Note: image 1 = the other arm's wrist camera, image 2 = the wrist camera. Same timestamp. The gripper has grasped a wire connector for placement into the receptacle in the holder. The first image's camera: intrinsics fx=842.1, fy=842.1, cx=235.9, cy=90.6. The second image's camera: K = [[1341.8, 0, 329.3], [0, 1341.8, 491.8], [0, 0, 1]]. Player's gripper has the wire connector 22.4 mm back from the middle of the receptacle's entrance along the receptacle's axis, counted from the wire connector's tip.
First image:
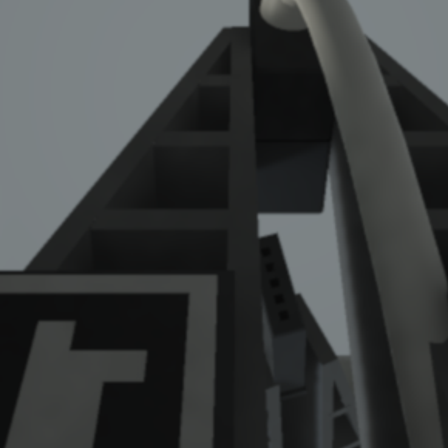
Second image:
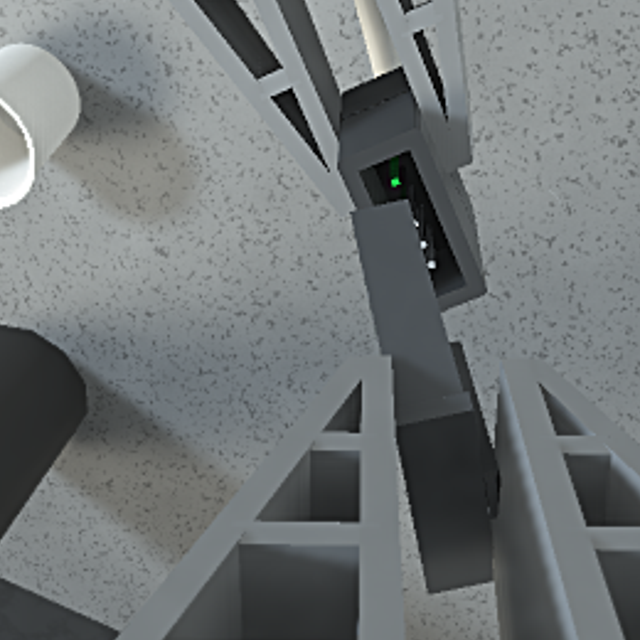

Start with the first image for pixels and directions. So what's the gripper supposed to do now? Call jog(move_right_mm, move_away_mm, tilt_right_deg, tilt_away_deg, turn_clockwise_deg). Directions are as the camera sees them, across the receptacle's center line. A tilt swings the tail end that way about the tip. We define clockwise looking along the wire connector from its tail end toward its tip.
jog(0.2, 5.2, -2, -11, -13)
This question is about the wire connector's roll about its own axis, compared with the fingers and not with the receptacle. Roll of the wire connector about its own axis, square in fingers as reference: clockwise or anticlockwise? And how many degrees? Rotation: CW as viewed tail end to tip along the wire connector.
11° anticlockwise
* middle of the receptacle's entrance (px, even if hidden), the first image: (283, 153)
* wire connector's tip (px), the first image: (274, 282)
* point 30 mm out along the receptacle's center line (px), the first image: (275, 281)
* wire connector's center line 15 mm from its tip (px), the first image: (276, 319)
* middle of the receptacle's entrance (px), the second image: (414, 229)
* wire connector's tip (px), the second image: (392, 279)
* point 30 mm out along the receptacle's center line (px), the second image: (423, 365)
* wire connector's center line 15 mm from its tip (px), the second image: (418, 382)
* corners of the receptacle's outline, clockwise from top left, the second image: (358, 171), (409, 149), (467, 285), (418, 304)
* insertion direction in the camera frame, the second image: [0.03, -0.55, 0.84]
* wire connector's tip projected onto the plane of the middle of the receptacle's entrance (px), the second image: (389, 188)
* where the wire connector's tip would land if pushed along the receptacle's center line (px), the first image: (280, 184)
